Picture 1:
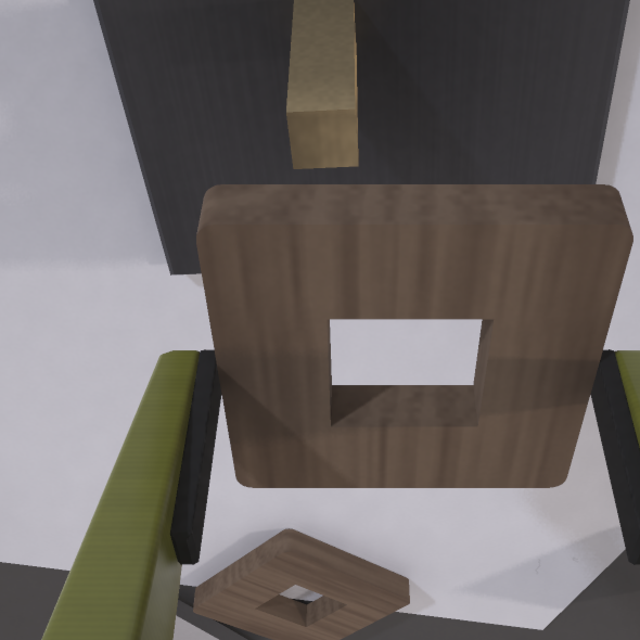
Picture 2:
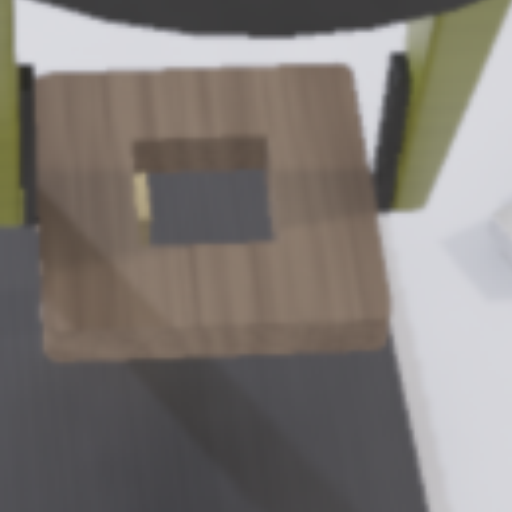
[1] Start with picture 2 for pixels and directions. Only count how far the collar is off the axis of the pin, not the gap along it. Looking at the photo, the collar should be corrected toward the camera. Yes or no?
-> No
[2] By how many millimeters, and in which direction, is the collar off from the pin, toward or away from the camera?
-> 14.0 mm toward the camera
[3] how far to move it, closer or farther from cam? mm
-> farther, 14.0 mm
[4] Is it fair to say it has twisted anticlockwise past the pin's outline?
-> No
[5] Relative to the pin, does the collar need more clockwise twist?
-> No.
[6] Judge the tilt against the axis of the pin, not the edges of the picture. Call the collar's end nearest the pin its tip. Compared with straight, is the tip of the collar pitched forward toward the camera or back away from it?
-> The tip is pitched forward toward the camera.
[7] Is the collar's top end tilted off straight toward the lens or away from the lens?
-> Away from the lens, 2 degrees.
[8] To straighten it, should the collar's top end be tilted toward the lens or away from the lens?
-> Toward the lens, 2 degrees.
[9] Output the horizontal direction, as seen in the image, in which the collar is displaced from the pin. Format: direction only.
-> right
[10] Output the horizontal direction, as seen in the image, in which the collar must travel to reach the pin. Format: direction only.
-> left
